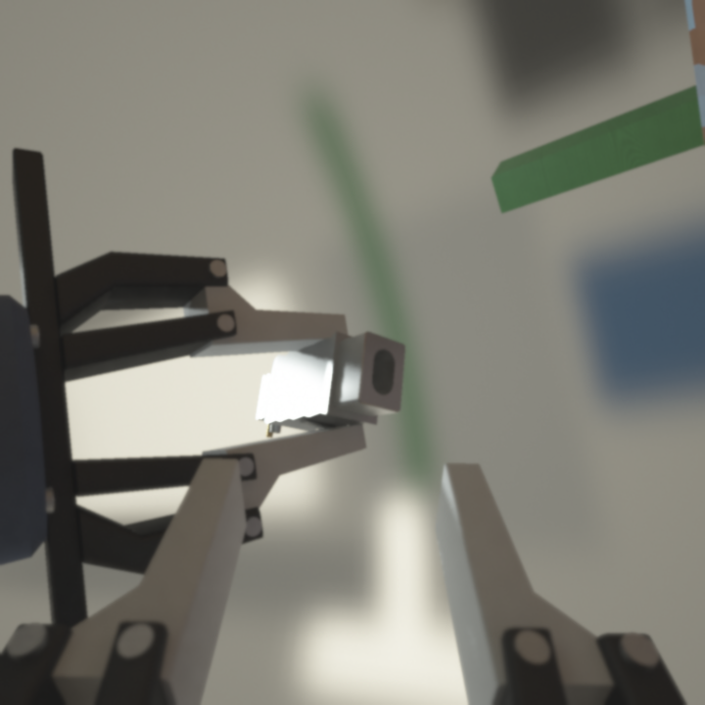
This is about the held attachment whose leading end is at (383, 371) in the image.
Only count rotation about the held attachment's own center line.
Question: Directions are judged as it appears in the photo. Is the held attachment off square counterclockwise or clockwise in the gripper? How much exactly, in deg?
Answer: 19° clockwise
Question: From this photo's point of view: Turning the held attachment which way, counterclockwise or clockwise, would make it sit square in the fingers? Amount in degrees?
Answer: 19° counterclockwise
